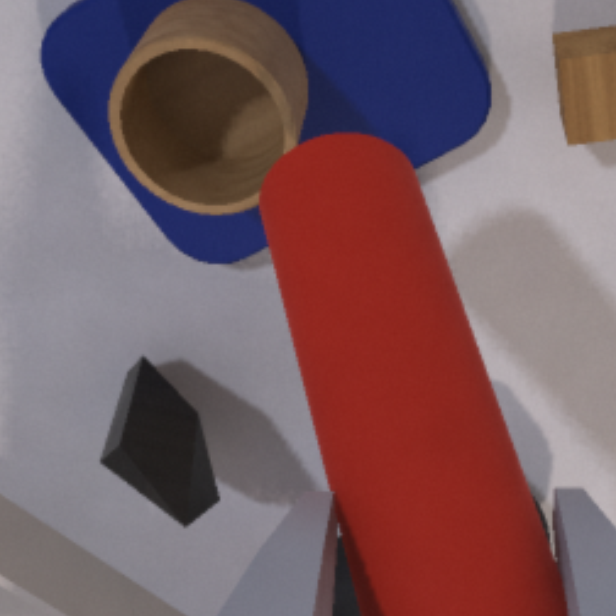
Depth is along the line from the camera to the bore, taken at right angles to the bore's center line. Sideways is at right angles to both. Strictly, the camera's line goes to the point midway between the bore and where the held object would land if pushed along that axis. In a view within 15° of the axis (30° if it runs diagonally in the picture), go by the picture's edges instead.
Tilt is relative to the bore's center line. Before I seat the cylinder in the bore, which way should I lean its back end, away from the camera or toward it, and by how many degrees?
Toward the camera, by 12.8 degrees.
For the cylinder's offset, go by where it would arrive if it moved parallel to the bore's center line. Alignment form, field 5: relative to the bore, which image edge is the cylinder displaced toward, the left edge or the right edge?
Right edge
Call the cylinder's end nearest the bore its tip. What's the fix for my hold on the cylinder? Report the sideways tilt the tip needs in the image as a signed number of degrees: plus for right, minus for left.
19.5°
